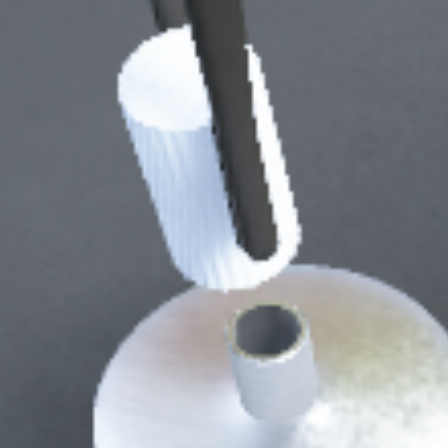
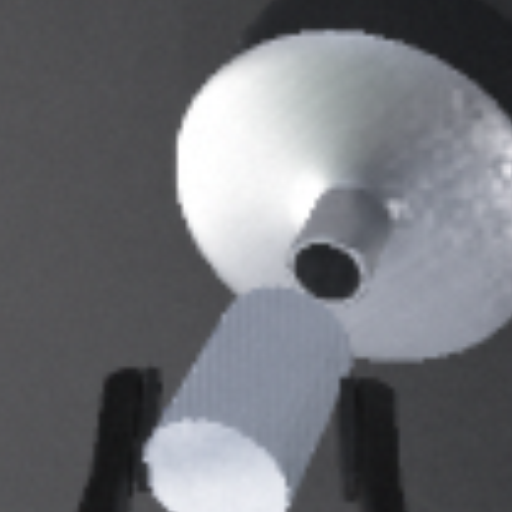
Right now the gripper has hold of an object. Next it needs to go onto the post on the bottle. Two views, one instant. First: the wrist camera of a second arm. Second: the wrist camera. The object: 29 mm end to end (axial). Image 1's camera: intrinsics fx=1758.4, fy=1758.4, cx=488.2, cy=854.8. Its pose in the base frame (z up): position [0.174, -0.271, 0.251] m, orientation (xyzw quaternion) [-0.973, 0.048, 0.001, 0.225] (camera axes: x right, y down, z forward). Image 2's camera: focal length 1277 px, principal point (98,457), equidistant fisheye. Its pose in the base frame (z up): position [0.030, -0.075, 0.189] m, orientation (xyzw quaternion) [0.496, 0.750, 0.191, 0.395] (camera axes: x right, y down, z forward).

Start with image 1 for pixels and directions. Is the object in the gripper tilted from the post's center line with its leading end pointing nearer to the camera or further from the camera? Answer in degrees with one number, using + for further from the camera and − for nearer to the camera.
1

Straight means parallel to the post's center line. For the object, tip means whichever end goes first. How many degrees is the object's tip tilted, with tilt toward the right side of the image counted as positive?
3°

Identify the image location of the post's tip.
(266,330)

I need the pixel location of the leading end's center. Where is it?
(235,240)

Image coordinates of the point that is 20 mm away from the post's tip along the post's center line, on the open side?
(247,233)

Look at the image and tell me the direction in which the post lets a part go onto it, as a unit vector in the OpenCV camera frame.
[0.02, 0.44, 0.90]

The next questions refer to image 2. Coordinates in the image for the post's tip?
(326,272)

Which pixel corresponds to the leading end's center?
(286,343)

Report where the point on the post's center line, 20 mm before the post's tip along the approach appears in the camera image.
(286,357)

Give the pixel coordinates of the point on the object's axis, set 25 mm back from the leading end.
(225,461)

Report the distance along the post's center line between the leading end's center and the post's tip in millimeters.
19.6 mm

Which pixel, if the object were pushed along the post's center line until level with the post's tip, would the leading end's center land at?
(326,261)

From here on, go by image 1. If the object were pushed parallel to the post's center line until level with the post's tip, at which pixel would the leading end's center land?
(254,335)
